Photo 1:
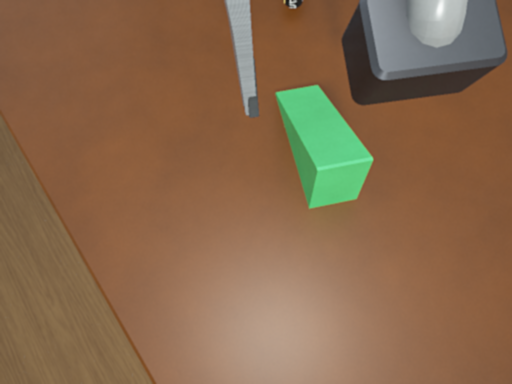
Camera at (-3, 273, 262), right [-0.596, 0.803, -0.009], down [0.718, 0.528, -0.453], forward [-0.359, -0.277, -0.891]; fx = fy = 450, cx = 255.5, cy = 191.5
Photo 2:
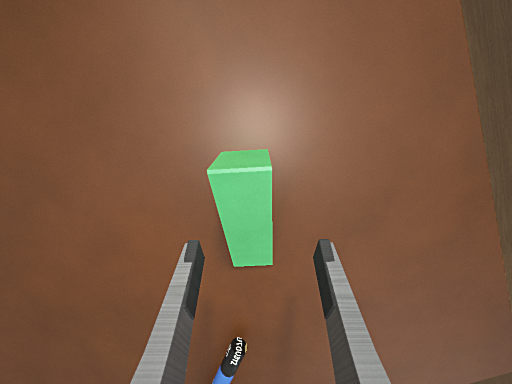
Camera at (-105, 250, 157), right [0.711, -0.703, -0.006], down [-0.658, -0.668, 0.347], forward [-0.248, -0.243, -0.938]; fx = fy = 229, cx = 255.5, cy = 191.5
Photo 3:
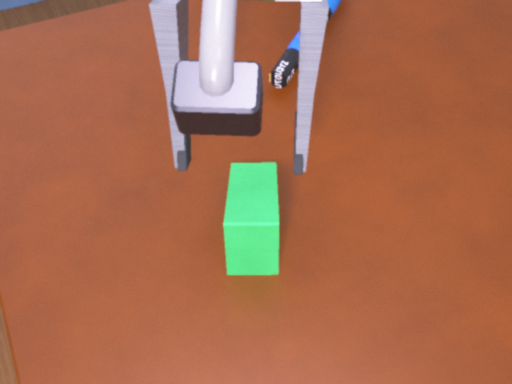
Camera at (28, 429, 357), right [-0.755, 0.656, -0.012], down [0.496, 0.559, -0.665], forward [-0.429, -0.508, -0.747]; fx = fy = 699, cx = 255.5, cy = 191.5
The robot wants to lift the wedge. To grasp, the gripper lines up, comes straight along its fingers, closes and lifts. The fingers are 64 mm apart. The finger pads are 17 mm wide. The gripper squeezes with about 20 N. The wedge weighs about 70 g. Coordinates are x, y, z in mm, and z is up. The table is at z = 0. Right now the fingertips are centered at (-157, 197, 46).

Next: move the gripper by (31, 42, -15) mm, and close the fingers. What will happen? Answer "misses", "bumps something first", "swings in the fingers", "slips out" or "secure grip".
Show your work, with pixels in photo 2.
Open fingertips: (188, 153) and (304, 152)
Their height above the table: 31 mm
Way in: clear.
The fingers overlap it by 19 mm from their tips.
Width at the pads: 30 mm
Once gripped, the pads press on it head-on.
Weight: about 70 g
Center of mass: (247, 204)
The pads can hold that.
Answer: secure grip

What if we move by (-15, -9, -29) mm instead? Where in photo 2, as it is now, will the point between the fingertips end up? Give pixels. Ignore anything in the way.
(251, 245)

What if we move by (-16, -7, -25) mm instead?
(249, 247)
